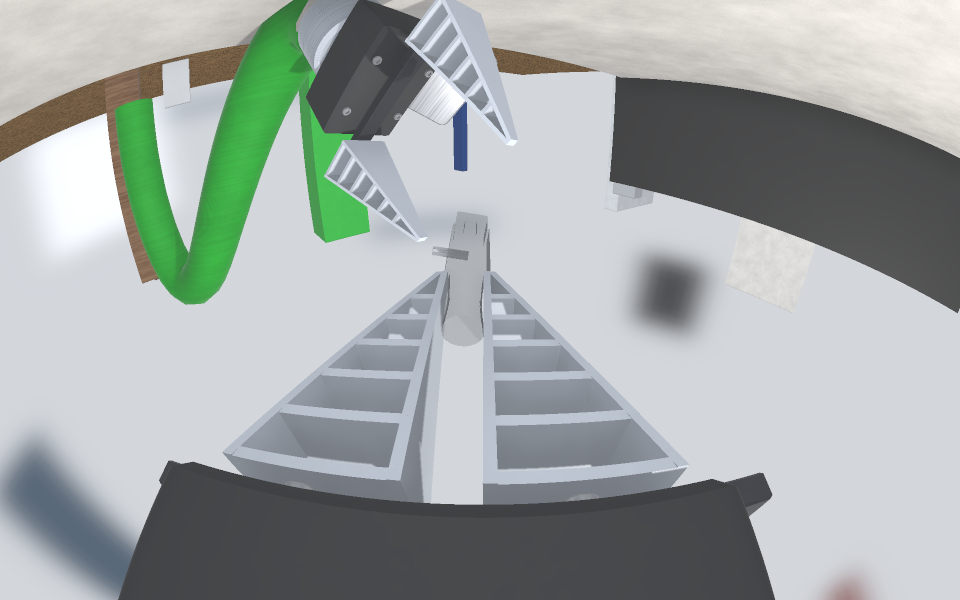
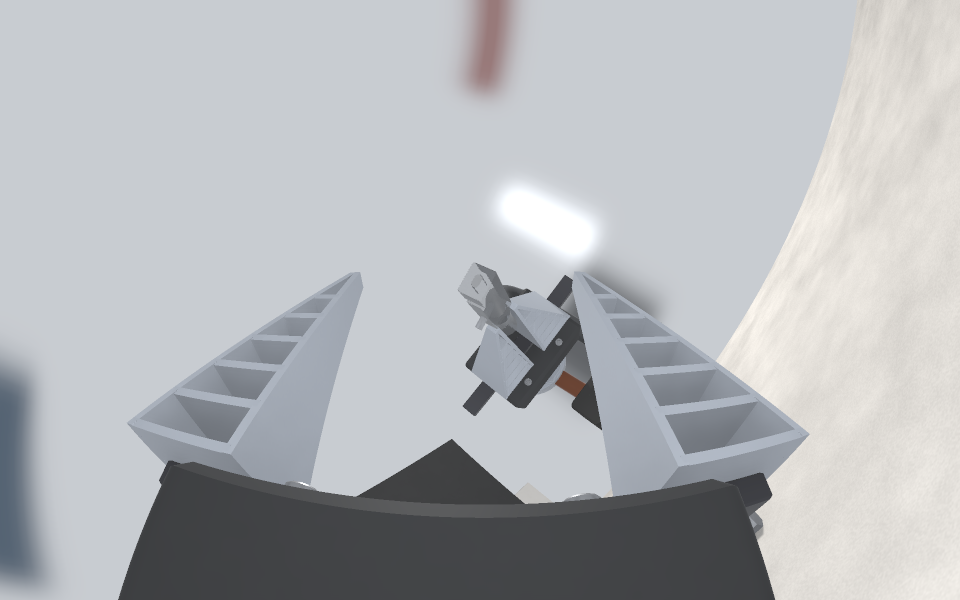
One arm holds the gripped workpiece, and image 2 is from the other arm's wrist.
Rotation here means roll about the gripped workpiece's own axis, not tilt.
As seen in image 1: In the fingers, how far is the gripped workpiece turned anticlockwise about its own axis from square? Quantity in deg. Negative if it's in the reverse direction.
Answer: -10.3
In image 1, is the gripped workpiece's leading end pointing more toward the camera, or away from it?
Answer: Away
